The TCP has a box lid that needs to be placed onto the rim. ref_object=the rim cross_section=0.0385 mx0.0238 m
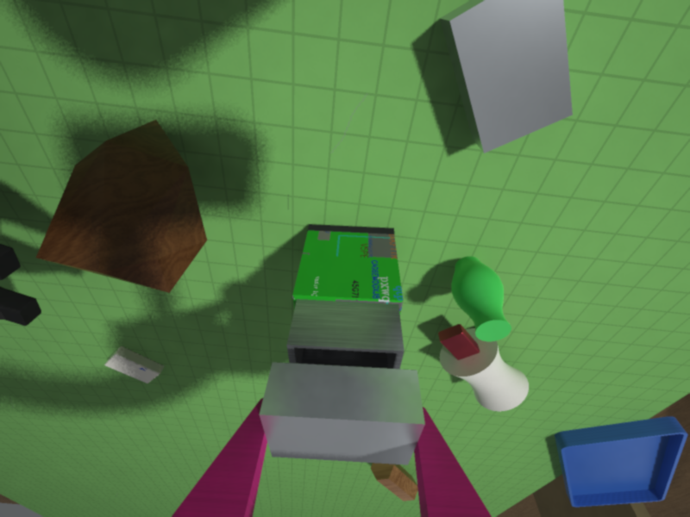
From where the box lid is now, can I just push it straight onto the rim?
Yes. It's lined up and straight, so slide it straight on.
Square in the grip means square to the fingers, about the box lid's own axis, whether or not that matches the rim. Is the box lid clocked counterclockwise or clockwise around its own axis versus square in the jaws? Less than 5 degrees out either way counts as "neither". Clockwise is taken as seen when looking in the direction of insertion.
neither
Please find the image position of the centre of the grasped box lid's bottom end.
(343, 390)
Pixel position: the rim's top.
(344, 368)
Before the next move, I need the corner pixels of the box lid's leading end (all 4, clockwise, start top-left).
(272, 361), (416, 369), (403, 414), (281, 407)
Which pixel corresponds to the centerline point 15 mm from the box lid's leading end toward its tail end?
(340, 438)
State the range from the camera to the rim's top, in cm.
11.8 cm
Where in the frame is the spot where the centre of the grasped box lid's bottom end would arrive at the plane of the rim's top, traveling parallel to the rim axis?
(344, 368)
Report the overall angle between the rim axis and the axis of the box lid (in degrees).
0 degrees
